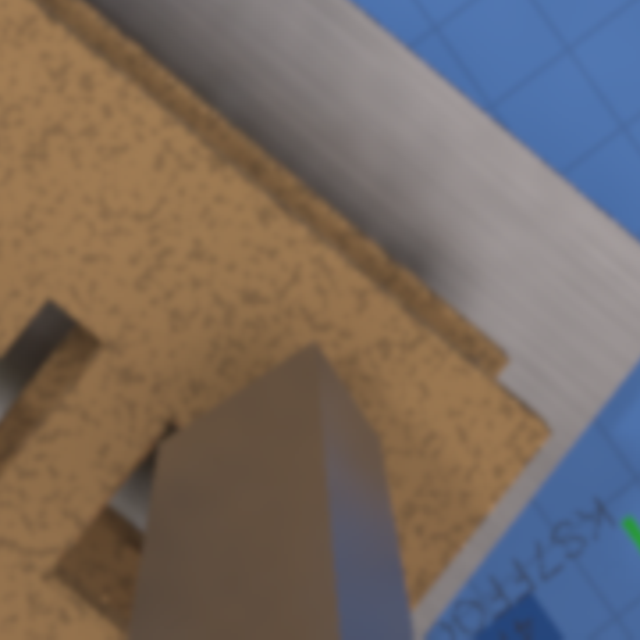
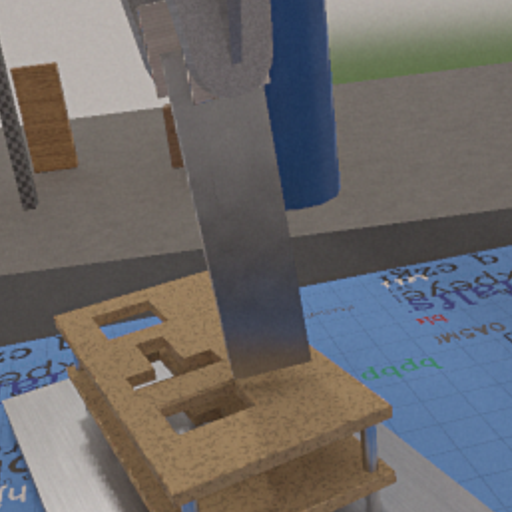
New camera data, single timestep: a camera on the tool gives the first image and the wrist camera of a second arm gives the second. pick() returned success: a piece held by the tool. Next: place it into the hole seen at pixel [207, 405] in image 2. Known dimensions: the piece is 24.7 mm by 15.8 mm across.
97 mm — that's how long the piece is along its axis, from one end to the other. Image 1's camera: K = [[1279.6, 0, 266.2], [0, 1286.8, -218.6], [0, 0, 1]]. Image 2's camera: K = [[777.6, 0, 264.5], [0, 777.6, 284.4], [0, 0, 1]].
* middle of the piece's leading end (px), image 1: (270, 441)
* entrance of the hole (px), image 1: (159, 541)
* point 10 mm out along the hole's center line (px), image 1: (157, 584)
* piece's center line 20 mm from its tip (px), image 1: (270, 529)
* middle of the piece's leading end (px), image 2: (268, 359)
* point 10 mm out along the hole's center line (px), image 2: (202, 377)
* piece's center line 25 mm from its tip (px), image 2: (254, 288)
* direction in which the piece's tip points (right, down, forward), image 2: [0.18, 0.90, 0.40]
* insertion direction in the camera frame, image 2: [0.11, 0.91, 0.40]
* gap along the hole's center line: 0.84 cm
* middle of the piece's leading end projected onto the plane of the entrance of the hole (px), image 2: (271, 382)
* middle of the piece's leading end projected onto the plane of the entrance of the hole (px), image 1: (266, 411)
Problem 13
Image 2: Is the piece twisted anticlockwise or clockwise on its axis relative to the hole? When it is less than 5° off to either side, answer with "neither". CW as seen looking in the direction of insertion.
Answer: clockwise
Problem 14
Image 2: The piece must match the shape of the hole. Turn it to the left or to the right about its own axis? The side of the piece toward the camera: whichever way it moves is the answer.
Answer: right
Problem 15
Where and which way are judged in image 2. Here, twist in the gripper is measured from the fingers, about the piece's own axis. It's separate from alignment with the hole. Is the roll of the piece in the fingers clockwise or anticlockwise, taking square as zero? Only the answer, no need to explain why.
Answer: clockwise
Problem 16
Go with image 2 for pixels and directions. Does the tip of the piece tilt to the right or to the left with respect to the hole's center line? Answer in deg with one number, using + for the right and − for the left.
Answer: +4
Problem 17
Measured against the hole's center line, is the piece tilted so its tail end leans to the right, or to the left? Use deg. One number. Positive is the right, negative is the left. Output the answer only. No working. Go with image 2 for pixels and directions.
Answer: -4
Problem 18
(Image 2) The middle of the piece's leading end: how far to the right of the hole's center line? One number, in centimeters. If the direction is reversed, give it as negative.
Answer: +2.13
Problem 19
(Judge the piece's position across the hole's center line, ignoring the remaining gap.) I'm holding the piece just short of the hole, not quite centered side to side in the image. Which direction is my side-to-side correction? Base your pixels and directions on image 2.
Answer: Leftward.
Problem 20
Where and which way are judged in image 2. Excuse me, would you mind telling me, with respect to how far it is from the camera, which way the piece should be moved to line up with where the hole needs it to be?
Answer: Nearer the camera
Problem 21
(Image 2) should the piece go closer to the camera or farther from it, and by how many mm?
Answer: closer to the camera, 7.9 mm
